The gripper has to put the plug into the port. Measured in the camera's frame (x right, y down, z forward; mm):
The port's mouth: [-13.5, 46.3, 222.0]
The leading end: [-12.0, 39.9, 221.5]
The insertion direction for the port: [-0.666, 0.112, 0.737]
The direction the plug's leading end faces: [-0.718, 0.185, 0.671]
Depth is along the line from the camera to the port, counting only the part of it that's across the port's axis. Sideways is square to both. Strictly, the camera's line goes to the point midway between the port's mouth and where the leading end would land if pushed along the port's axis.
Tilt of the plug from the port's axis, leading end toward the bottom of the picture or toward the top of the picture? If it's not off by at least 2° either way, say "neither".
down
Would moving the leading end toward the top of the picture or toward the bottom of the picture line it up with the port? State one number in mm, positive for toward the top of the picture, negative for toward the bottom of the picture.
-6.2
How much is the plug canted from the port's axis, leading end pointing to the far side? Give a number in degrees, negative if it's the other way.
-4
